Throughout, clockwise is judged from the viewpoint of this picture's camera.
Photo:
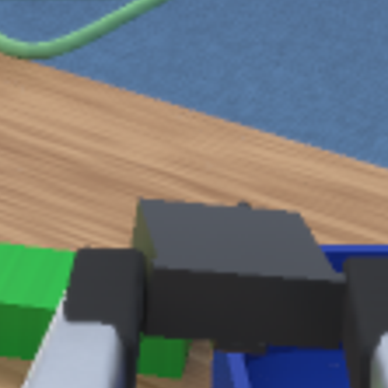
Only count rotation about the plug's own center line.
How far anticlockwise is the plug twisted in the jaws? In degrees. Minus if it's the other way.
-7

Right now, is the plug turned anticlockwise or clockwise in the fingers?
Clockwise
